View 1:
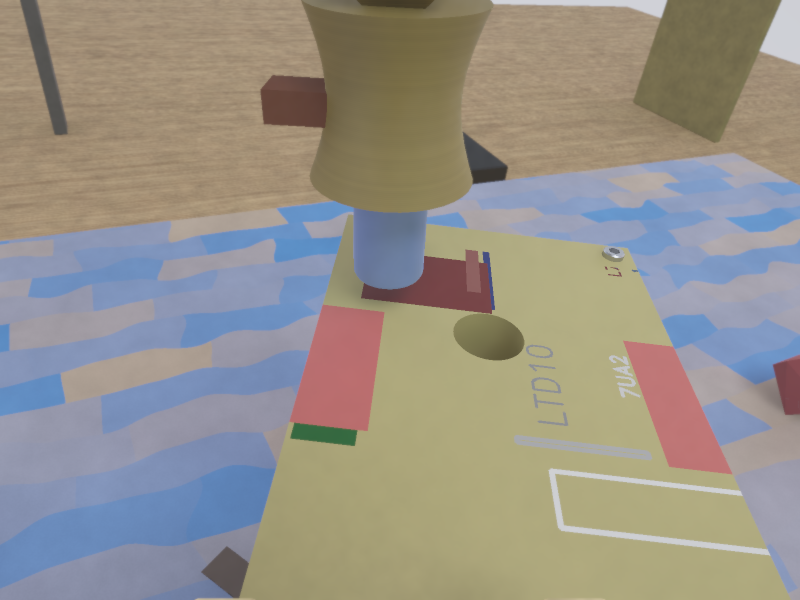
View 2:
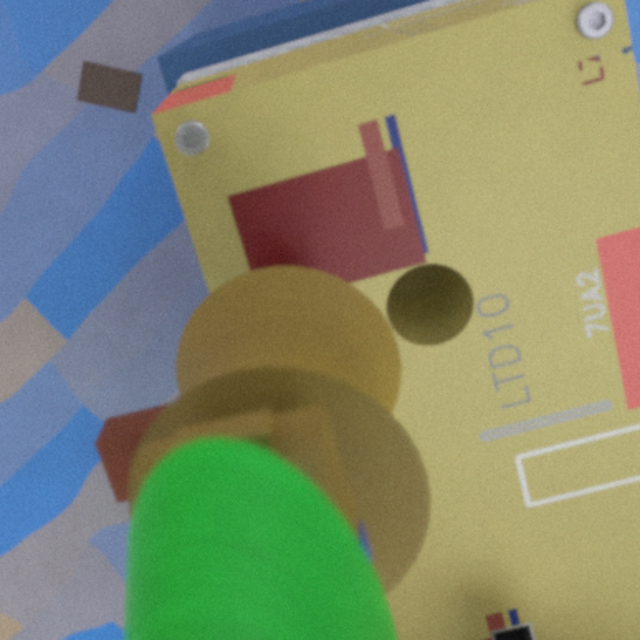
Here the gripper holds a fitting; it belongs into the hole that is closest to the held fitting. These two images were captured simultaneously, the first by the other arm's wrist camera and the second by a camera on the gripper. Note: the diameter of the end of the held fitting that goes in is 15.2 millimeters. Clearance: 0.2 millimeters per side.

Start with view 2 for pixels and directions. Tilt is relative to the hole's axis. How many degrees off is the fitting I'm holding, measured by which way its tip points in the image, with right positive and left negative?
4°

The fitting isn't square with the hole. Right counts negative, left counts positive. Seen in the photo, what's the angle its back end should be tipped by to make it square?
-4°

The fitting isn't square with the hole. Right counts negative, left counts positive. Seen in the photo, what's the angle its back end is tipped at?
4°

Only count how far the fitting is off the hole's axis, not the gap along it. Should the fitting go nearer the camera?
No

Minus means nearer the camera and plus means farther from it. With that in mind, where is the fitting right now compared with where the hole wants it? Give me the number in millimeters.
-9.4 mm

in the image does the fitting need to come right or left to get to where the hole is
right
